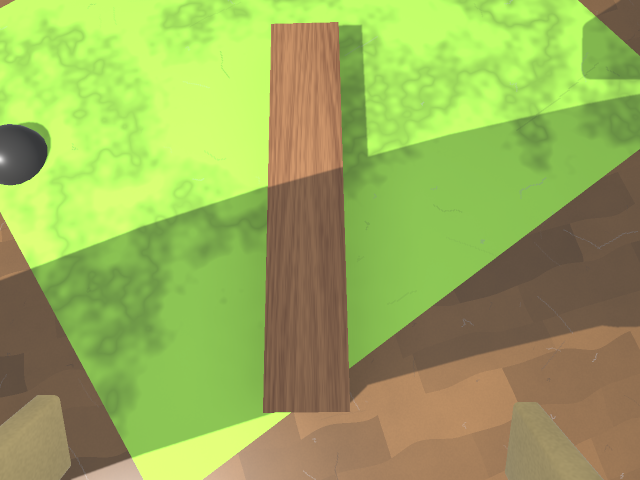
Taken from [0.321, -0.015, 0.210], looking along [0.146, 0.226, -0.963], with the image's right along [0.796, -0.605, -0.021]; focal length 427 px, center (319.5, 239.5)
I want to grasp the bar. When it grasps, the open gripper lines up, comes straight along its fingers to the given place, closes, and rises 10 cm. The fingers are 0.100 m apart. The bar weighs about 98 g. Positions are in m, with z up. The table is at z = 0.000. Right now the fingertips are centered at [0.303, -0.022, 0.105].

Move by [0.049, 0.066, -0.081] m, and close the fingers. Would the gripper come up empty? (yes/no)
no
